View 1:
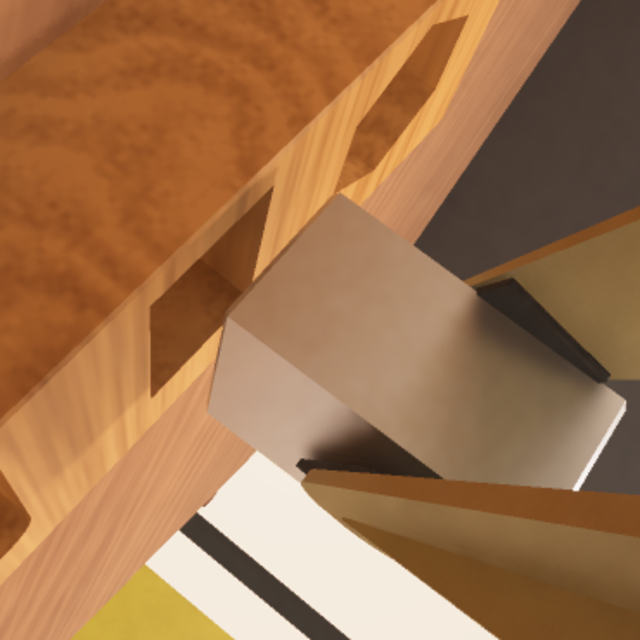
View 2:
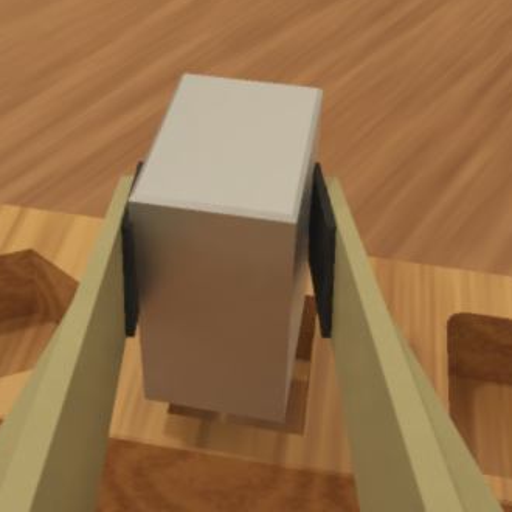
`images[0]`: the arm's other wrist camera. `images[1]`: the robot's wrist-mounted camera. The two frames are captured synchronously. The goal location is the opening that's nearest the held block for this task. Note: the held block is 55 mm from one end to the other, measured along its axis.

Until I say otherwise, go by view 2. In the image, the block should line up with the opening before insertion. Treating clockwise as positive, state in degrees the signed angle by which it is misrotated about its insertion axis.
+2°
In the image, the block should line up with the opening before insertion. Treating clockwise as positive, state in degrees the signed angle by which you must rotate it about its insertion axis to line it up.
-2°
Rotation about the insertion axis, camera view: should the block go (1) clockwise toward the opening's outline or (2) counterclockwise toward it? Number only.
2
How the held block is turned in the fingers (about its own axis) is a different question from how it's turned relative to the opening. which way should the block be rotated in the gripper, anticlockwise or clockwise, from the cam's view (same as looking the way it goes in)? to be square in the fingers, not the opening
anticlockwise
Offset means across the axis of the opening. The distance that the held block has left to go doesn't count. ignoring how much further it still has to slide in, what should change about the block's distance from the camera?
make it farther
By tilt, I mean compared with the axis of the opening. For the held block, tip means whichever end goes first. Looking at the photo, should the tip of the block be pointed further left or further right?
It should be pointed further left.
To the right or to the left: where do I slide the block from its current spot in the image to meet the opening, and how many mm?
To the right, 3.8 mm
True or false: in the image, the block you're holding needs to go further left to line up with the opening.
False
